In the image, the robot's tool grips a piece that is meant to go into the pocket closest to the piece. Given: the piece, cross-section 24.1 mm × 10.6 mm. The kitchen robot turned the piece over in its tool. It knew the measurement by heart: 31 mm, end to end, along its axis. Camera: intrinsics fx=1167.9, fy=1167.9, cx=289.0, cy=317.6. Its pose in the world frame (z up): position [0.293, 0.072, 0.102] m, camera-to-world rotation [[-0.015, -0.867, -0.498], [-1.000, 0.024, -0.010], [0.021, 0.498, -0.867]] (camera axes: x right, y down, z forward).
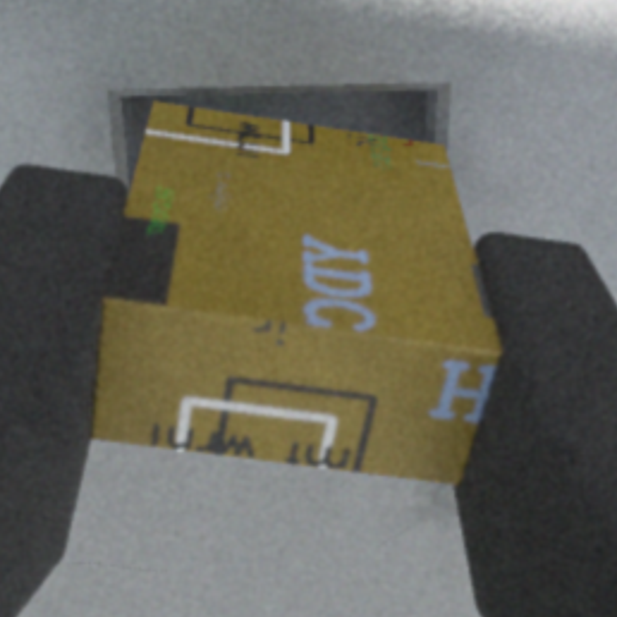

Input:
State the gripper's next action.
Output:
Tilt the piece's rear end 2° towards the camera, pivoting on its leading end. Roll it 10° counterclockwise, as seen from its rear end. Then push it straight in.
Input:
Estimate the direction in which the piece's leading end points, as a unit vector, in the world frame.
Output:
[0.04, -0.02, -1.00]
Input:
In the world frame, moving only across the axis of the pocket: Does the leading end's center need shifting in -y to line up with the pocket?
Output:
no
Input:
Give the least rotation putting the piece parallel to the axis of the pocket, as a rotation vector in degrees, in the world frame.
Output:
[1, 2, 0]
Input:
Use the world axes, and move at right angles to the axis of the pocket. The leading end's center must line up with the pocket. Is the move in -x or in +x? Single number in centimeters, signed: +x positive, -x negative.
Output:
0.05
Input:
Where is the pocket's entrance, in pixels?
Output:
[281, 169]
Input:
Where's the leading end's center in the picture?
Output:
[290, 180]
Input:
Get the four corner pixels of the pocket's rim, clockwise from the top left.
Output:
[119, 100], [439, 93], [432, 233], [132, 240]
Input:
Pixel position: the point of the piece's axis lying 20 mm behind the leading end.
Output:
[290, 304]
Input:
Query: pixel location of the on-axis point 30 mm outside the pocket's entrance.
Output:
[288, 354]
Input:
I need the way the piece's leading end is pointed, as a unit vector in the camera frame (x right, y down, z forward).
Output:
[0.00, -0.53, 0.85]
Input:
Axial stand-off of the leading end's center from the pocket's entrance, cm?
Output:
0.14 cm
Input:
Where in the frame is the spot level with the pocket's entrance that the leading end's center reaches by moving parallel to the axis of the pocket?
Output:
[290, 174]
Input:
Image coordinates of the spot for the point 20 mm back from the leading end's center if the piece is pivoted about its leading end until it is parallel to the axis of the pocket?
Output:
[296, 294]
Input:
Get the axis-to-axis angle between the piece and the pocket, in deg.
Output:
3
